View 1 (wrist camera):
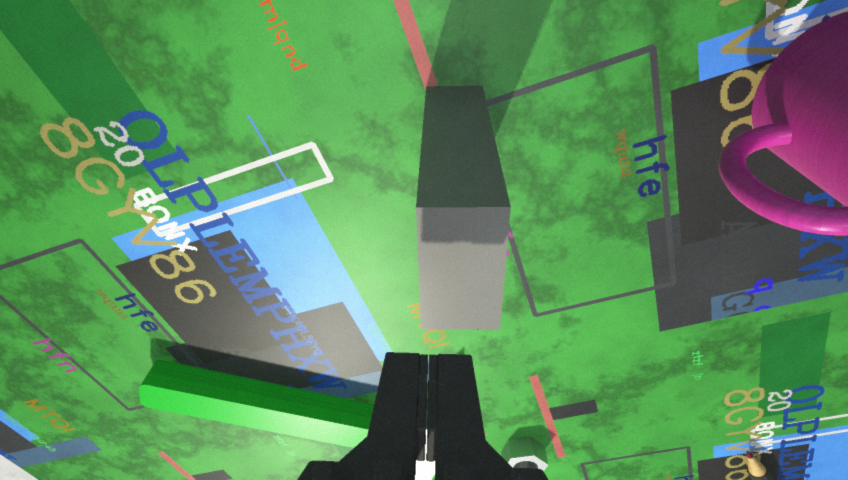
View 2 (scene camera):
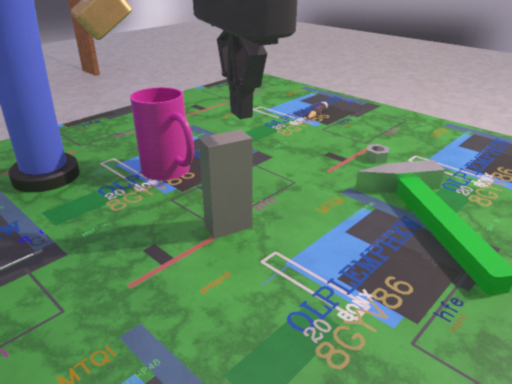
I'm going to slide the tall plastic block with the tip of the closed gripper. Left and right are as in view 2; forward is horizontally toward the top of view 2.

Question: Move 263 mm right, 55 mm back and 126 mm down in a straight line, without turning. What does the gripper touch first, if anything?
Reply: The hammer
